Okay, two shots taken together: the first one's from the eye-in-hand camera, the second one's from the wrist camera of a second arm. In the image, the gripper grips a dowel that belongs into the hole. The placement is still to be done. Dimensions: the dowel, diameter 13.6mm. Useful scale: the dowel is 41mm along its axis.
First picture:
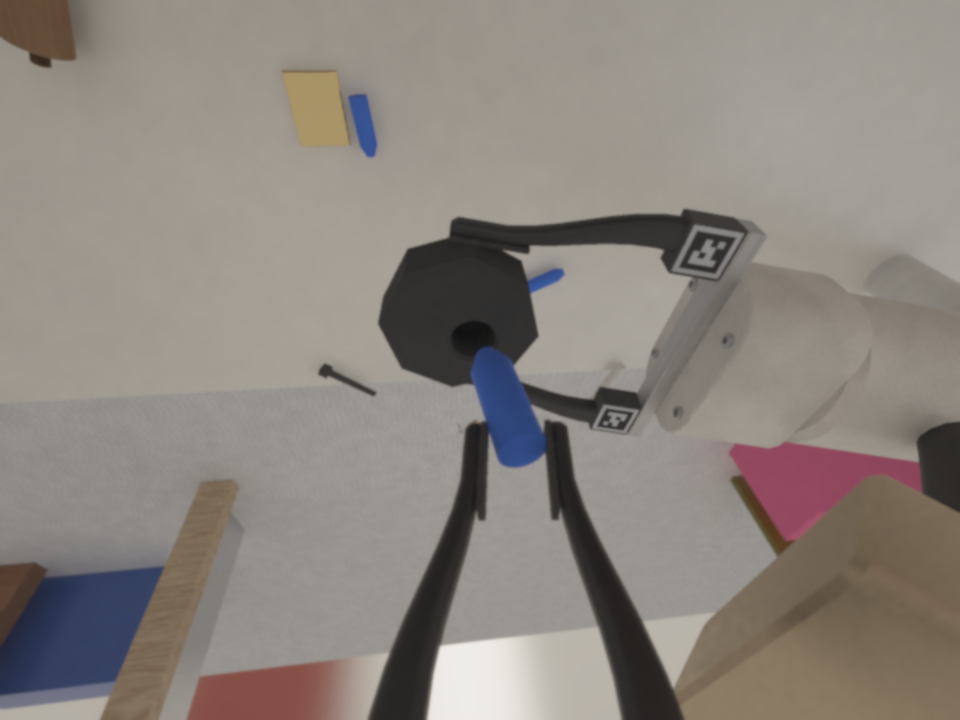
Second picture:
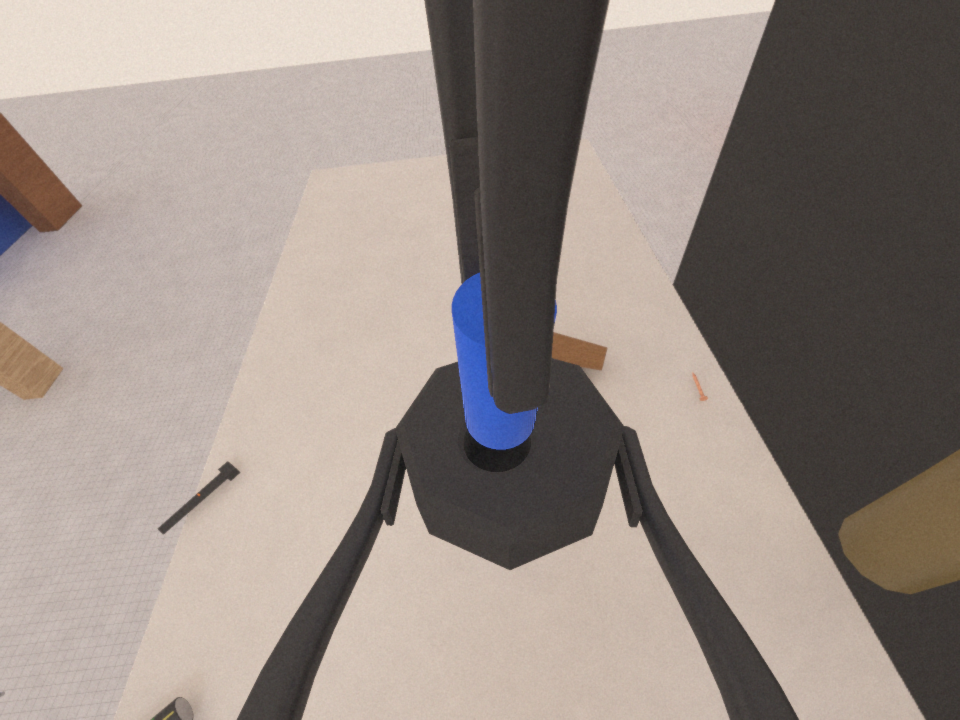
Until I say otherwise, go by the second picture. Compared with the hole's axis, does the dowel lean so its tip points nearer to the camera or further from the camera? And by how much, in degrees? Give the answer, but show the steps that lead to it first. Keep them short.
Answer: If it were straight, the dowel would be seen about 33° from end-on
It's seen about 24° from end-on
Its tail end leans 33 - 24 = 9° nearer to the camera, so its tip points further from the camera
Final answer: 9° further
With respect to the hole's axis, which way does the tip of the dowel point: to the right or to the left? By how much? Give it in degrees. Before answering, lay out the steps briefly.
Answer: Tip at x=499, y=433
10 mm back along its center line: x=500, y=412
If it were straight, that would be at x=497, y=405
The difference has a component of 2.0 px to the right
At about 5.2 px/mm, that's 2.0 / 5.2 = 0.4 mm
Its tail end leans asin(0.4 / 10) = 2° that way, so its tip points to the left
Final answer: 2° left
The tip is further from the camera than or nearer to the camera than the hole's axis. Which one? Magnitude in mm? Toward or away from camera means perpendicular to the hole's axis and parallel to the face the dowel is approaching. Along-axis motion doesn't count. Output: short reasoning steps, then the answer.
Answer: The second picture: tip at x=499, y=433, hole at x=496, y=438
The first picture: tip at x=486, y=354, hole at x=473, y=341
Let g be the gap along the axis, d the offset away from the second picture's camera, and s the offset to the right in the second picture
s ≈ 0.7 mm
In the second picture it looks 1.0 mm out along the axis: 0.53 g + 0.85 d - 0.01 s = 1.0
In the first picture it looks 4.8 mm out along the axis: 0.63 g - 0.1 d - 0.77 s = 4.8
Solving: g = 7.9 mm, d = -3.7 mm
Final answer: 3.7 mm nearer
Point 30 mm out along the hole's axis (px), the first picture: x=479, y=405
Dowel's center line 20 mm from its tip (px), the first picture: x=501, y=396
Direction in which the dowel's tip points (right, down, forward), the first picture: [-0.23, -0.64, 0.73]
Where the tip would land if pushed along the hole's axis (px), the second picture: x=500, y=452
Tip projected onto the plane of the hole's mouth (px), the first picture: x=484, y=339
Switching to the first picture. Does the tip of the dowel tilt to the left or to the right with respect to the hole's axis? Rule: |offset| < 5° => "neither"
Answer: Left
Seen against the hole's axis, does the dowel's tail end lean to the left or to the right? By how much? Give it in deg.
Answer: 9° right
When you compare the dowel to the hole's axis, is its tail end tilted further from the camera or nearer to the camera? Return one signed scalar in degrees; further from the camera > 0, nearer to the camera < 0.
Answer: -1
